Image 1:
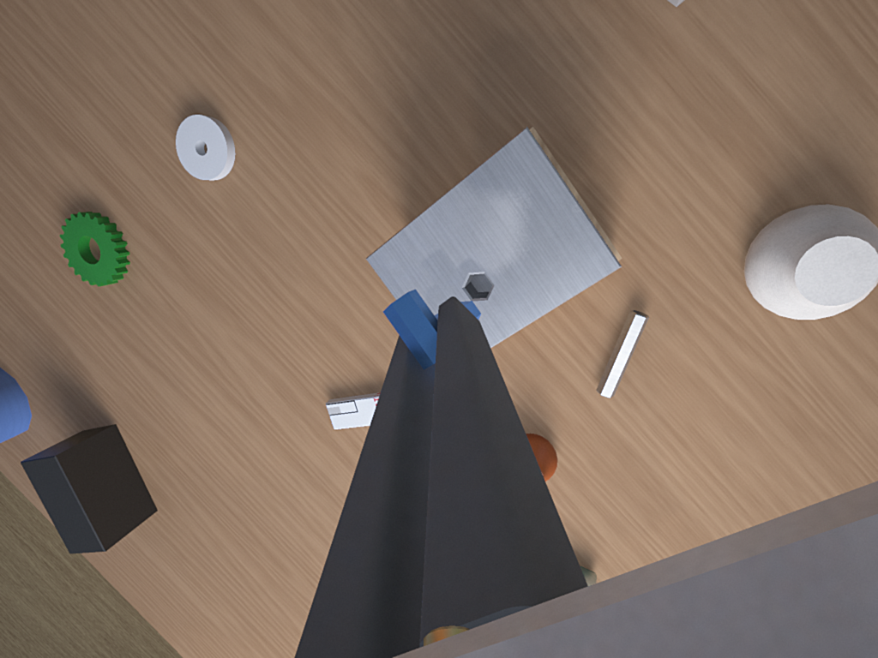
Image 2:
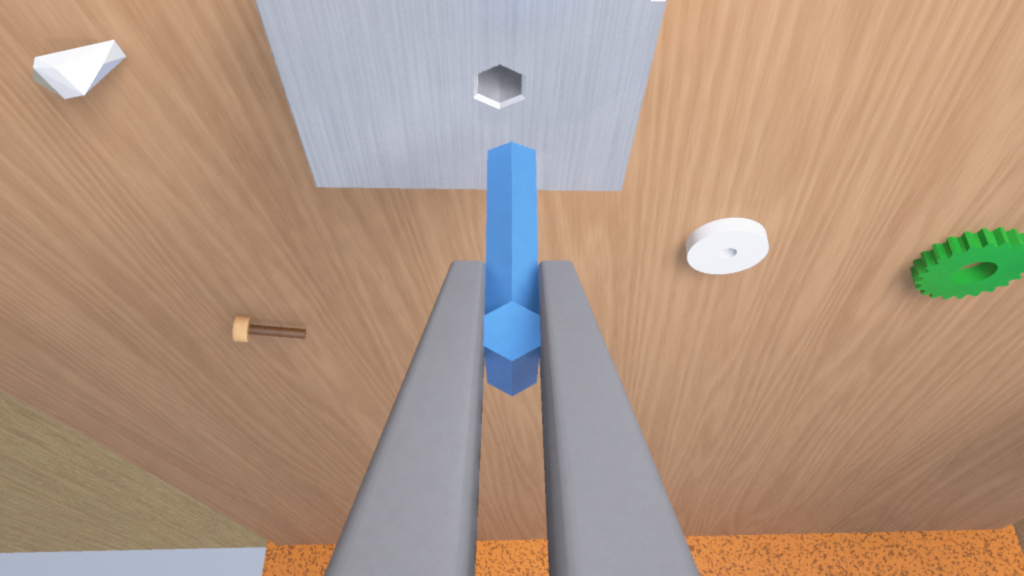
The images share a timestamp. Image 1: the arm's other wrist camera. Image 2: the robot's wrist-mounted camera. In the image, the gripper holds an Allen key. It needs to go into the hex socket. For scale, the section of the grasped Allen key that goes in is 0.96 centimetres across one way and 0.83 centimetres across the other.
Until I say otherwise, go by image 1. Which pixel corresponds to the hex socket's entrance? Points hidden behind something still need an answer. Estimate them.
[477, 286]

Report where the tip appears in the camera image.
[466, 314]

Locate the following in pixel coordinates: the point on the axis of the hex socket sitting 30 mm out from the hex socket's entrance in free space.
[458, 307]

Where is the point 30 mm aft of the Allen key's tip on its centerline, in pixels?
[435, 337]

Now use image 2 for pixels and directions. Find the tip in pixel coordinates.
[511, 156]

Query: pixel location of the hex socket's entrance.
[499, 87]

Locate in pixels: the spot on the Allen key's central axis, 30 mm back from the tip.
[511, 313]

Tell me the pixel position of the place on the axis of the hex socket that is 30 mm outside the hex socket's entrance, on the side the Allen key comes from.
[497, 212]

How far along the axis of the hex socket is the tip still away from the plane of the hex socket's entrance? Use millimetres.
21 mm

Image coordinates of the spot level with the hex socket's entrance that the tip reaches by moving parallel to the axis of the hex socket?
[511, 72]

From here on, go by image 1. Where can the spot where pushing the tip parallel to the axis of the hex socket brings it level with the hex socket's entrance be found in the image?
[479, 299]

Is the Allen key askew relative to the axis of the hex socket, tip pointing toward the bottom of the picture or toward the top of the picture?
Down

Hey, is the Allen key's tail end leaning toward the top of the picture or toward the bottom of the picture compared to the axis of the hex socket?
Up

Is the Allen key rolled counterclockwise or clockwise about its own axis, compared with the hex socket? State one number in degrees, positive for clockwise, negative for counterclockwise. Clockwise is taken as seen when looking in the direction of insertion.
-1

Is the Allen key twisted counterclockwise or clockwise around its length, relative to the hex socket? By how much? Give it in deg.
Counterclockwise, 1°

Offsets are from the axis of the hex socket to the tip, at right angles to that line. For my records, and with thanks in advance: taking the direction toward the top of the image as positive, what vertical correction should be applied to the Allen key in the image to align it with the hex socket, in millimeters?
+4 mm

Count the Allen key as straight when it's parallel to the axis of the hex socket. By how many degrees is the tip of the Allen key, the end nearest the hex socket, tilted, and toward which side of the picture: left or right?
3° to the right

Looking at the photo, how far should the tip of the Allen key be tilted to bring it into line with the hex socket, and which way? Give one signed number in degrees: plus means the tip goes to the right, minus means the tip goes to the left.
-3°

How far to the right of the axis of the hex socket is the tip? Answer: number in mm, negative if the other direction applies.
1

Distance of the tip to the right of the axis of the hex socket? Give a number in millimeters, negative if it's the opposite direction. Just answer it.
1

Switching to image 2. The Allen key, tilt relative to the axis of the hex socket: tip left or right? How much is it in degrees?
0°
